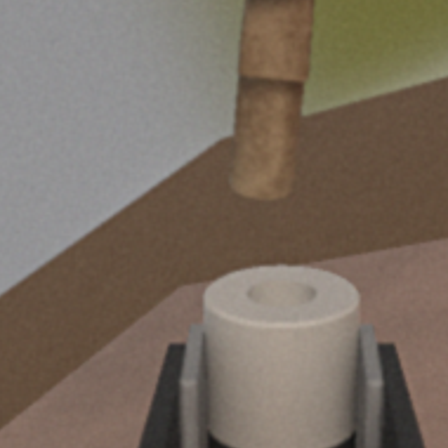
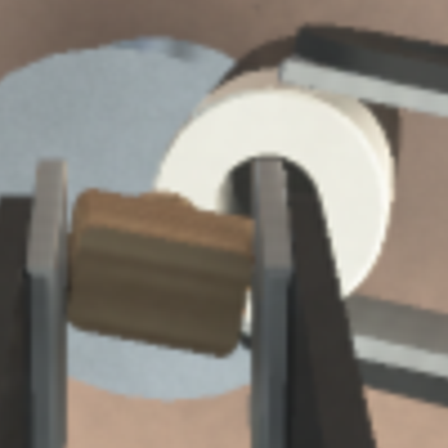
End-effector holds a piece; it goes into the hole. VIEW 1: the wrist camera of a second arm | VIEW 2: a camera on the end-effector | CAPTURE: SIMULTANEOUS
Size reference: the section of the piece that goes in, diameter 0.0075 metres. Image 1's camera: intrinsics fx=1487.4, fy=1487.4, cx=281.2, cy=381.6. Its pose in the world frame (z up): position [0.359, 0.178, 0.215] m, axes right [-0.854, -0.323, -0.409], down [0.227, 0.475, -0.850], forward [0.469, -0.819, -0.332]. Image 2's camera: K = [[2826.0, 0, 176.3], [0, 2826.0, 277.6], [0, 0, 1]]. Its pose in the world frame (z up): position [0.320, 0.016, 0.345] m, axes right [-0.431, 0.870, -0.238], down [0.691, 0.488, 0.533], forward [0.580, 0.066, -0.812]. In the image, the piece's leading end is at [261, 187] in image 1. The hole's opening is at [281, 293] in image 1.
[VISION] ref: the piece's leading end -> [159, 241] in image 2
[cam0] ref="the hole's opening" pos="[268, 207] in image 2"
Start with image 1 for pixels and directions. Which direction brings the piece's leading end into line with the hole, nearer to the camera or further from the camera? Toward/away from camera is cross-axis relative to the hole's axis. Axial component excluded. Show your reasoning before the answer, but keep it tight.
Tip at [261, 187], hole at [281, 293]
Gap along the axis ≈ 10.5 mm
Pushed straight in, it lands at [261, 271]
Its miss has a component of 21.9 px further from the camera
Scale that way ≈ 3.22 px/mm
Offset = 21.9 / 3.22 = 6.8 mm
Final answer: Nearer
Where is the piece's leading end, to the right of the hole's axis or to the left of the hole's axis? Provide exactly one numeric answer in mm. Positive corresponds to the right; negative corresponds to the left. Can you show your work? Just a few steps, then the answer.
Tip at [261, 187], hole at [281, 293]
Gap along the axis ≈ 10.5 mm
Pushed straight in, it lands at [261, 271]
Its miss has a component of 20.0 px to the left
Scale that way ≈ 8.55 px/mm
Offset = 20.0 / 8.55 = 2.3 mm
Final answer: -2.3
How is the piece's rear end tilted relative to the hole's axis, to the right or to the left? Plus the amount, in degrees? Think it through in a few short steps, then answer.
Tip at [261, 187]
20 mm back along its center line: [277, 18]
If it were straight, that would be at [259, 13]
The difference has a component of 17.5 px to the right
At about 9.13 px/mm, that's 17.5 / 9.13 = 1.9 mm
Its rear end leans asin(1.9 / 20) = 5° that way, so its tip points to the left
Final answer: Right, 5°
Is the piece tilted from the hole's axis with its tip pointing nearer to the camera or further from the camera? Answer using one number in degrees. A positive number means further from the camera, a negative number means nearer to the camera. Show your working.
If it were straight, the piece would be seen about 72° from end-on
It's seen about 66° from end-on
Its rear end leans 72 - 66 = 6° nearer to the camera, so its tip points further from the camera
Final answer: +6
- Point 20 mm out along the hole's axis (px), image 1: [281, 123]
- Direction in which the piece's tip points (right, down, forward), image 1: [-0.10, 0.85, 0.51]
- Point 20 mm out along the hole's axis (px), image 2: [248, 249]
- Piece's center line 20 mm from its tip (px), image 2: [159, 266]
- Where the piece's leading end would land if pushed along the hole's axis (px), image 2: [174, 220]
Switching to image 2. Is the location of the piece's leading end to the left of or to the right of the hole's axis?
Left
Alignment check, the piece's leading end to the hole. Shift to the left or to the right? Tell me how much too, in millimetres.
Right, 7.1 mm
